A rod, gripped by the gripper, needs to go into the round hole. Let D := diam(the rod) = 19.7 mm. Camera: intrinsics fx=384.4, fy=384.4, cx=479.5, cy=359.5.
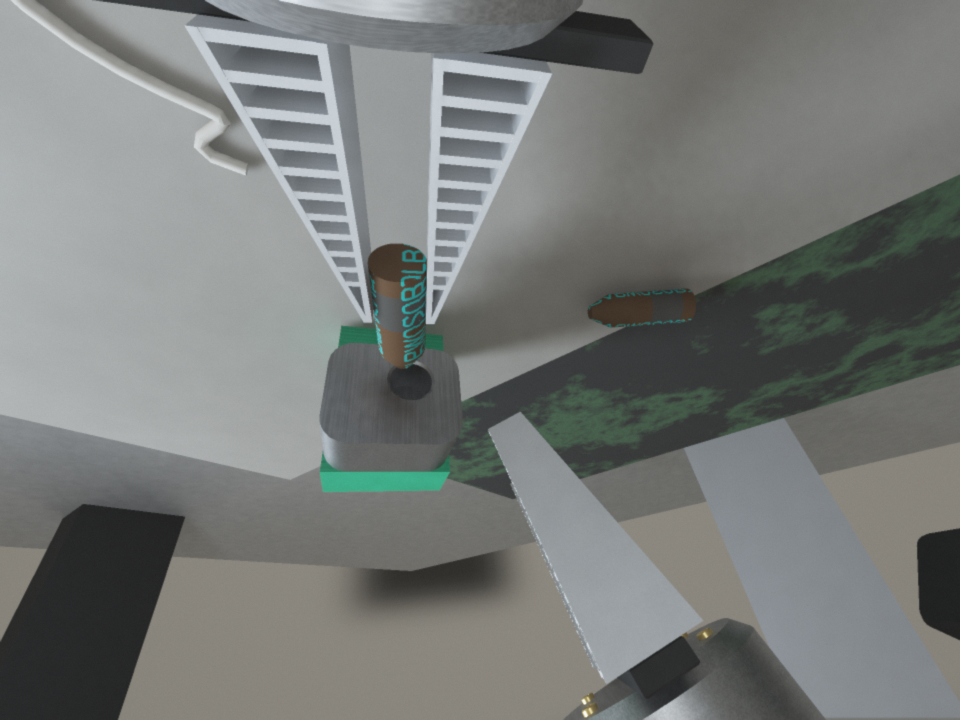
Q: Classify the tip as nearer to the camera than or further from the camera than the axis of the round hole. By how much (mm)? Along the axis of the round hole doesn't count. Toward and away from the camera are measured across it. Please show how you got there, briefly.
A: Tip at (403, 362), round hole at (411, 379)
Gap along the axis ≈ 7.5 mm
Pushed straight in, it lands at (401, 371)
Its miss has a component of 6.1 px further from the camera
Scale that way ≈ 1.76 px/mm
Offset = 6.1 / 1.76 = 3.5 mm
Final answer: 3.5 mm further

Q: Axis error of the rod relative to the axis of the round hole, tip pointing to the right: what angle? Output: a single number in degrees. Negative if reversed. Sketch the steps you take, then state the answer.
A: Tip at (403, 362)
50 mm back along its center line: (398, 279)
If it were straight, that would be at (418, 281)
The difference has a component of 19.2 px to the left
At about 2.89 px/mm, that's 19.2 / 2.89 = 6.6 mm
Its rear end leans asin(6.6 / 50) = 8° that way, so its tip points to the right
Final answer: +8
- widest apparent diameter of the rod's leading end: 17 px
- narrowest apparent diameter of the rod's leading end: 14 px
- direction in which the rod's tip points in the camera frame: [-0.13, 0.59, 0.80]
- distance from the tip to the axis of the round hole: 6.4 mm
